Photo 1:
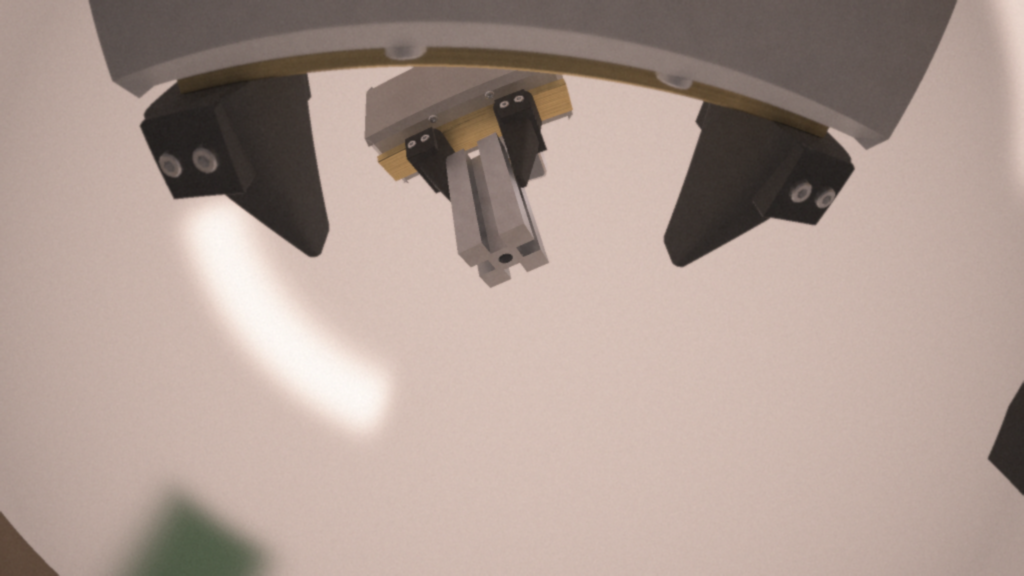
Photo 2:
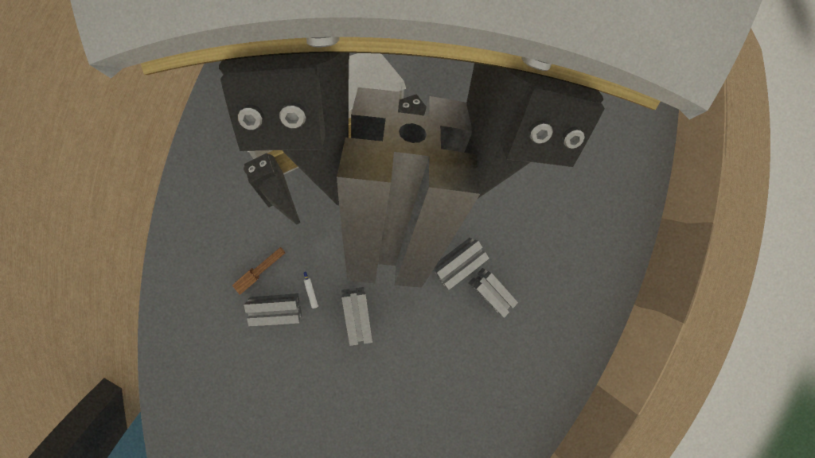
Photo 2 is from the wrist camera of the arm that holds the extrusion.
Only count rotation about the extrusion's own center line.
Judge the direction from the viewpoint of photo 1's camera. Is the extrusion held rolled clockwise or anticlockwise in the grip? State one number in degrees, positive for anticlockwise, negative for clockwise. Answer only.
5

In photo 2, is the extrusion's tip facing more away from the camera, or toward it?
away
